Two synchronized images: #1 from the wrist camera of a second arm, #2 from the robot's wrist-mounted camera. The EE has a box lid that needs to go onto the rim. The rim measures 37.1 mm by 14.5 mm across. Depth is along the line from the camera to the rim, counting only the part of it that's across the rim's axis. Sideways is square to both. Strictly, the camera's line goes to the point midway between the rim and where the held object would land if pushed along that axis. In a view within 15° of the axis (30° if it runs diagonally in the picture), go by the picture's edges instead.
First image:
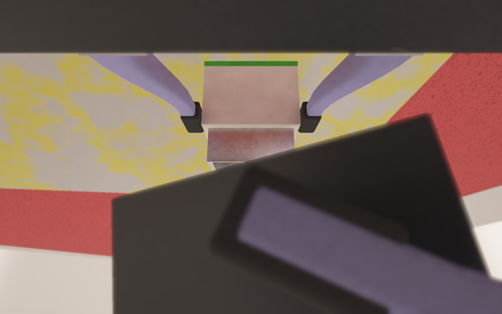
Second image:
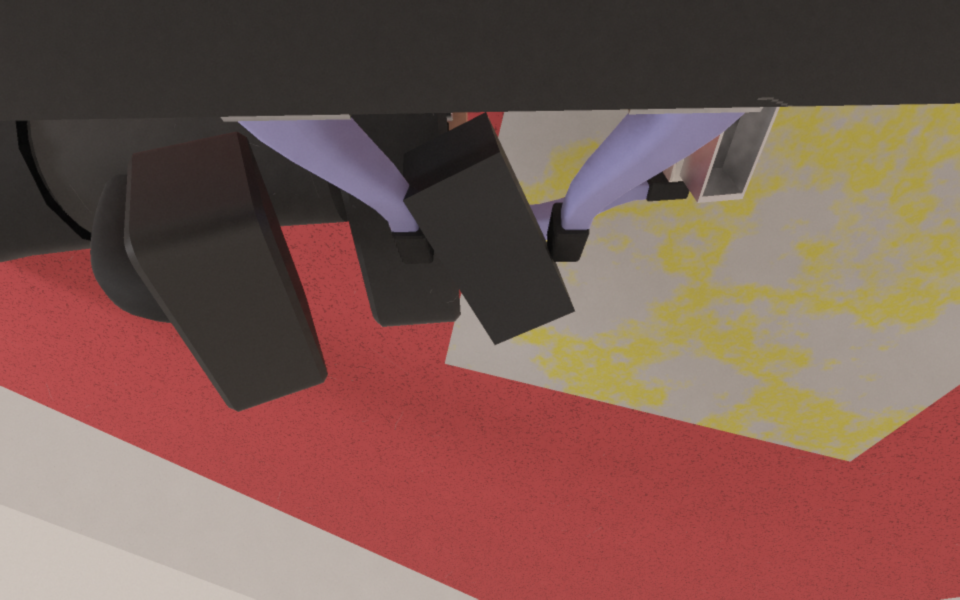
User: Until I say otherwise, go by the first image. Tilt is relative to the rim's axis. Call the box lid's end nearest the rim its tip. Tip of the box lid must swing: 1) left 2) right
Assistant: 2

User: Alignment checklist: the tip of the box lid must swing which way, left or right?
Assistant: right

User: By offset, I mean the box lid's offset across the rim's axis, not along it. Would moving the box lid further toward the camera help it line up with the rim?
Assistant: No

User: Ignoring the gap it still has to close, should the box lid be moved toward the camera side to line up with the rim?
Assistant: No

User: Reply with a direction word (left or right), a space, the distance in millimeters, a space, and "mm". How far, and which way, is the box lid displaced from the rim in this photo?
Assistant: right 3.4 mm

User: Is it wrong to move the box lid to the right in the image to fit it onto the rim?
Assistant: Yes
